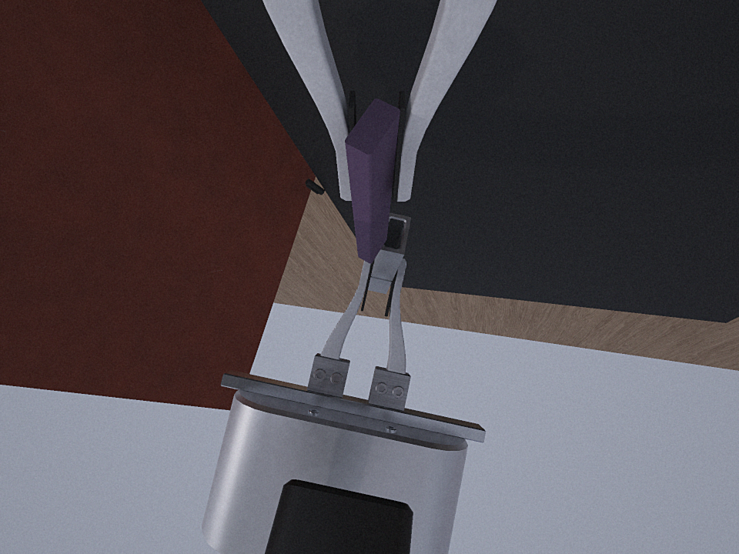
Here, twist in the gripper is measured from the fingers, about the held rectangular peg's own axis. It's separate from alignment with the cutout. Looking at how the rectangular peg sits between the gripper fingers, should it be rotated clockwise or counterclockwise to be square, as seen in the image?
Counterclockwise
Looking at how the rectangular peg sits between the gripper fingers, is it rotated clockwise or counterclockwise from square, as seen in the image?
Clockwise
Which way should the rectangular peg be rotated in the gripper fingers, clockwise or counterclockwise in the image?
Counterclockwise
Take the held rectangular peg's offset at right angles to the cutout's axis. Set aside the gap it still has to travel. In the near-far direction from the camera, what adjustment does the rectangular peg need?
Move it farther from the camera.
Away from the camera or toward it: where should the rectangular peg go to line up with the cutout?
Away from it
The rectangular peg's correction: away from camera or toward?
Away from the camera.
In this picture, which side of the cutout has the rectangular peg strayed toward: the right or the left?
It has strayed toward the left.
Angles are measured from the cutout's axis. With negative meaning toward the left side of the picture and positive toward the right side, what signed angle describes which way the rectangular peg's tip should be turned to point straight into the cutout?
-4°
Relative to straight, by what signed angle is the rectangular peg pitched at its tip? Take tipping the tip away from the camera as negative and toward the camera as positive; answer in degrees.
-3°
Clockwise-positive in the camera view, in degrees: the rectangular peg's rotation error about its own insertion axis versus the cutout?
19°
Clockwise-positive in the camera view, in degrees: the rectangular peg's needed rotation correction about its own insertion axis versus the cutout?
-19°
